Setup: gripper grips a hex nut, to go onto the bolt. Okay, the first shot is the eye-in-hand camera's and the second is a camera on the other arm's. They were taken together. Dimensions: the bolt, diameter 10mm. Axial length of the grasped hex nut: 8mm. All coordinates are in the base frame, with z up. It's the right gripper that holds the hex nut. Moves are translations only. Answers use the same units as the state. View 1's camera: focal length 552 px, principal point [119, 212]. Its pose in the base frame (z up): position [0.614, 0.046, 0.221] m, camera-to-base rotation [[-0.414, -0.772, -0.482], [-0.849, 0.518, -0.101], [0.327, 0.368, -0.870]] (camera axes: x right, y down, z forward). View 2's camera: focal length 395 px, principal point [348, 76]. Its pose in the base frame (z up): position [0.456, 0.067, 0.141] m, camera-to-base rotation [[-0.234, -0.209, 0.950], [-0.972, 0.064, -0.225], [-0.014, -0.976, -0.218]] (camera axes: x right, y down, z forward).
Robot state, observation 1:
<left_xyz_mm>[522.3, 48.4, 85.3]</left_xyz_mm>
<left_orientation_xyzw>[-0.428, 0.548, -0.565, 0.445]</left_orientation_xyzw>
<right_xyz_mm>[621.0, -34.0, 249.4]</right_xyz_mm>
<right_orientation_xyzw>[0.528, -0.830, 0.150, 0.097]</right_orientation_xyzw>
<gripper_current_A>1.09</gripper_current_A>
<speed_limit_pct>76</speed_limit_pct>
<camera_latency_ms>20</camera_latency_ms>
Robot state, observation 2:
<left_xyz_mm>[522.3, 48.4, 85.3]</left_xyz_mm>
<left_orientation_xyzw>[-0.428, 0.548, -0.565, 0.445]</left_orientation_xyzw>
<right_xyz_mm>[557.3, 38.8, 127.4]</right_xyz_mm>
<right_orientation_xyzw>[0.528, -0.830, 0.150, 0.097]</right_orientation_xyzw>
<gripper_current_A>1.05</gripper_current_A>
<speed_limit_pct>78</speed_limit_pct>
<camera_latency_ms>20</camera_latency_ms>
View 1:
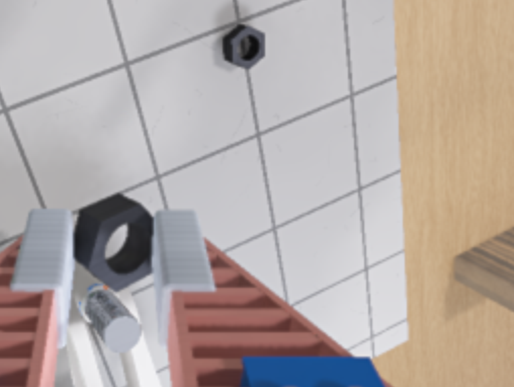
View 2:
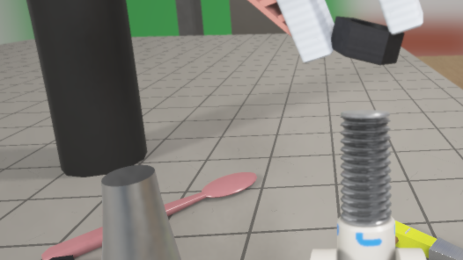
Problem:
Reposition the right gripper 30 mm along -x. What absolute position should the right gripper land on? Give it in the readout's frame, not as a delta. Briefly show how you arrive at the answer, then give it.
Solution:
Now at [557.3, 38.8, 127.4]
Move by [-30.0, 0.0, 0.0]
x: 557.3 - 30.0 = 527.3
y: 38.8 + 0.0 = 38.8
z: 127.4 + 0.0 = 127.4
Answer: [527.3, 38.8, 127.4]

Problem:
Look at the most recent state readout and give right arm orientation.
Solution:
[0.528, -0.830, 0.150, 0.097]
